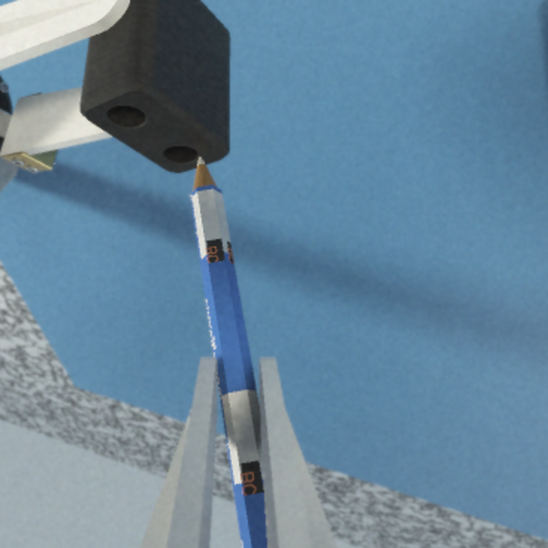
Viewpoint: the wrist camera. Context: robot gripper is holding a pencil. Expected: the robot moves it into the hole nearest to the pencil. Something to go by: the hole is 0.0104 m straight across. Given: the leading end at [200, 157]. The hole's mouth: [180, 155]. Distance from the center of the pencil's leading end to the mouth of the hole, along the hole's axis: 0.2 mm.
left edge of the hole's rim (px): [164, 154]
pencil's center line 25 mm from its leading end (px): [211, 230]
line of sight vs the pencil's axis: 57°
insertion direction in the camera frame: [0.00, -0.92, 0.40]
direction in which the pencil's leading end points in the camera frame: [-0.16, -0.88, 0.44]
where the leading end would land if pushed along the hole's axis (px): [200, 157]
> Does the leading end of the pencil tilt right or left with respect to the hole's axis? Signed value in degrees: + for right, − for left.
-9
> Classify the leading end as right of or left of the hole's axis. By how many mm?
6 mm right
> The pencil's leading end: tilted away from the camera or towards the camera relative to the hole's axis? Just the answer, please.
away
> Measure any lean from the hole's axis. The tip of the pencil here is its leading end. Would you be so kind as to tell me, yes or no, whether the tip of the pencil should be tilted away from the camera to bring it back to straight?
No
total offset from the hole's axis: 6 mm
